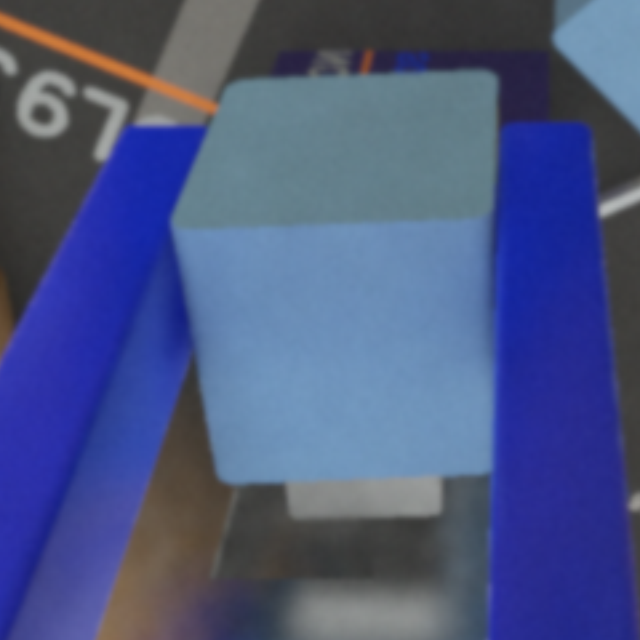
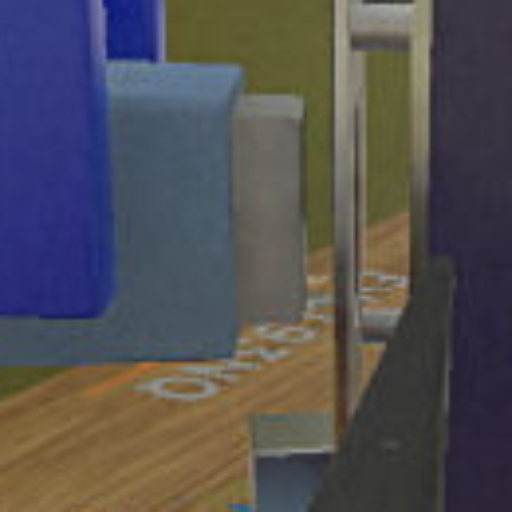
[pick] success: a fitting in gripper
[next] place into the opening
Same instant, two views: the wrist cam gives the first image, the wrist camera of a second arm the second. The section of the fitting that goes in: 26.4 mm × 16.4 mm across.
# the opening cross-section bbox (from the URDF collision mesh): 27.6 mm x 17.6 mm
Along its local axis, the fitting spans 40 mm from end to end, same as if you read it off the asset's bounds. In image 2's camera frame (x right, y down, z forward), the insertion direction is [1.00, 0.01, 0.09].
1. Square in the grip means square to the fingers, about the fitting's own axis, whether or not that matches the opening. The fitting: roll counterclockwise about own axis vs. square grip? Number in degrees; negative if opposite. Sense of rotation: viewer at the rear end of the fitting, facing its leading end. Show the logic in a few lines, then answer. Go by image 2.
Across its leading end, its midline runs from (303, 110) to (305, 301)
Square in the fingers, that would run from (303, 110) to (305, 301)
So it's rolled about 0°
Final answer: 0

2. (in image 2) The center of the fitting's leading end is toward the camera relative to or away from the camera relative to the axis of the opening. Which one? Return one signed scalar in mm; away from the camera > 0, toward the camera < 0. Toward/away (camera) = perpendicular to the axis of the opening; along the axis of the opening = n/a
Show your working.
Image 2: leading end at (304, 208), opening at (342, 207)
Image 1: leading end at (377, 442), opening at (309, 490)
Let g be the gap along the axis, d the offset away from image 2's camera, and s the offset downward in image 2
s ≈ 0.2 mm
In image 2 it looks 4.9 mm out along the axis: 1.0 g - 0.04 d = 4.9
In image 1 it looks 8.2 mm across the axis (right is positive): 1.0 d - 0.06 s = 8.2
Solving: g = 5.2 mm, d = 8.2 mm
Final answer: 8.2

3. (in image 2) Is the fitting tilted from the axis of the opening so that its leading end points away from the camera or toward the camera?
Away

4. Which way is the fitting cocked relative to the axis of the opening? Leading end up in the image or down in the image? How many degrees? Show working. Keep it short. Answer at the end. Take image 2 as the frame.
Leading end at (304, 208)
20 mm back along its center line: (145, 206)
If it were straight, that would be at (145, 204)
The difference has a component of 1.8 px down in the image
At about 7.88 px/mm, that's 1.8 / 7.88 = 0.2 mm
Its rear end leans asin(0.2 / 20) = 1° that way, so its leading end points up in the image
Final answer: Up, 1°

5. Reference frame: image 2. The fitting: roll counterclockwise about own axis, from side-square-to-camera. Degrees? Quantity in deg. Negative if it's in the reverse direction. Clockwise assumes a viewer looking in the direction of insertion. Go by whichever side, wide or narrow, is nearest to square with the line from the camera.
-13

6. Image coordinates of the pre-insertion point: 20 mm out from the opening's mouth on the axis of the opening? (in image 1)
(299, 348)

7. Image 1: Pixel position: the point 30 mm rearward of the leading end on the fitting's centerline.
(355, 219)

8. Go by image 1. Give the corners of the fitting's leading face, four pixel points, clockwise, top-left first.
(323, 378), (448, 373), (438, 515), (295, 520)

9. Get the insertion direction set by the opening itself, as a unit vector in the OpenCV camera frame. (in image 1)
[0.00, 0.92, 0.38]

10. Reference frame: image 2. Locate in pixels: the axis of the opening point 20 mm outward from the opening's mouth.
(177, 203)

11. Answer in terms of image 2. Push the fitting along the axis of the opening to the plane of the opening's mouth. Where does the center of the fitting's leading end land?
(344, 208)

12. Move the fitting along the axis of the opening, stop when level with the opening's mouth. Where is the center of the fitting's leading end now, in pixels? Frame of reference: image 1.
(378, 477)
